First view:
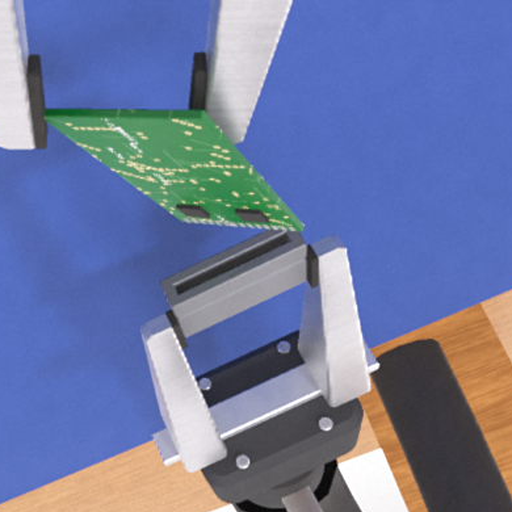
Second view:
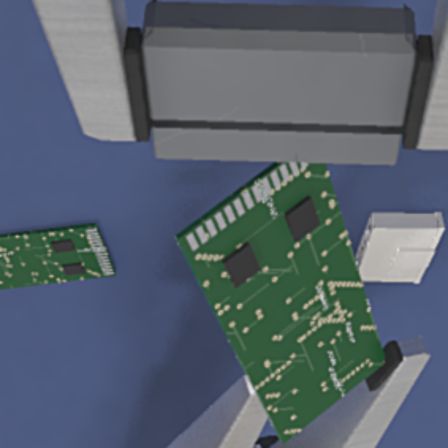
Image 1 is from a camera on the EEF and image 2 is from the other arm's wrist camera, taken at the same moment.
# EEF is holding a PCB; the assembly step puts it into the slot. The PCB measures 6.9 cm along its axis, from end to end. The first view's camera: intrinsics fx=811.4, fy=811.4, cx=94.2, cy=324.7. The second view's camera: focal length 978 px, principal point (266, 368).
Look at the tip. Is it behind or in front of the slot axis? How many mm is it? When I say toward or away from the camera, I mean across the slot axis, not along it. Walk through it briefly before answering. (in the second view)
The second view: tip at (246, 185), slot at (276, 142)
The first view: tip at (241, 223), slot at (231, 262)
Let g be the gap along the axis, d the offset away from the second view's camera, and s the offset to the right in the second view
s ≈ -4.7 mm
In the second view it looks 7.2 mm out along the axis: 0.68 g - 0.73 d - 0.02 s = 7.2
In the first view it looks 8.7 mm out along the axis: 0.43 g + 0.88 d - 0.21 s = 8.7
Solving: g = 13.0 mm, d = 2.4 mm
Answer: 2.4 mm behind
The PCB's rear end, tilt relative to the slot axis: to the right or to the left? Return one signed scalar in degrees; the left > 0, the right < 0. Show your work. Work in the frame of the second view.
Tip at (246, 185)
50 mm back along its center line: (314, 353)
If it were straight, that would be at (247, 341)
The difference has a component of 66.2 px to the right
At about 4.75 px/mm, that's 66.2 / 4.75 = 13.9 mm
Its rear end leans asin(13.9 / 50) = 16° that way, so its tip points to the left
Answer: -16
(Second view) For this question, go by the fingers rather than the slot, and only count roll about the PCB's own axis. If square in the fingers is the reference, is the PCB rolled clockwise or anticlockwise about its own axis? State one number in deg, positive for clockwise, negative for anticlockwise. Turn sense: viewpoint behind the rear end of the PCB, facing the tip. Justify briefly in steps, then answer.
Across its tip, its midline runs from (176, 237) to (315, 134)
Square in the fingers, that would run from (167, 227) to (324, 144)
So it's rolled about 12° clockwise
Answer: 12
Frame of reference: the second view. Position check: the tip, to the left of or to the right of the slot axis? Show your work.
Tip at (246, 185), slot at (276, 142)
Gap along the axis ≈ 13.0 mm
Pushed straight in, it lands at (246, 130)
Its miss has a component of 30.2 px to the left
Scale that way ≈ 6.4 px/mm
Offset = 30.2 / 6.4 = 4.7 mm
Answer: Left
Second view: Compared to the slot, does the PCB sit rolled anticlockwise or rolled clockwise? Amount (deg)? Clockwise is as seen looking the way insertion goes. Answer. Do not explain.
38° clockwise
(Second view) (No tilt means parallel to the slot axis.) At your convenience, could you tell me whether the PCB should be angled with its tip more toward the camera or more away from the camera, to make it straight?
Toward
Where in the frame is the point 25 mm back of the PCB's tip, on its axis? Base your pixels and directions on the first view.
(206, 192)
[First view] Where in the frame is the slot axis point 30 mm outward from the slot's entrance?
(219, 205)
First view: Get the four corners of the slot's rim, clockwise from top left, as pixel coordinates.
(173, 285), (286, 231), (291, 240), (178, 294)
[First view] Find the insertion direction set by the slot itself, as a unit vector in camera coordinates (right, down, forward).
[0.24, 0.35, 0.90]
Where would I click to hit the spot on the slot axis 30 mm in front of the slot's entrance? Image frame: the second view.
(272, 257)
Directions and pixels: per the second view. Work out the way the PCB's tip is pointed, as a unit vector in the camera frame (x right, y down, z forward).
[-0.27, -0.55, -0.79]
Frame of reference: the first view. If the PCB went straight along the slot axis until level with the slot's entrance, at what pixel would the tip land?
(245, 247)
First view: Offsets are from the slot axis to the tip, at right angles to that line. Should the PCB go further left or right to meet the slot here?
left
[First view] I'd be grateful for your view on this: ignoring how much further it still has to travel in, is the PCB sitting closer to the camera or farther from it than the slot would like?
farther
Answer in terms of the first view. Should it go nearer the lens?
Yes
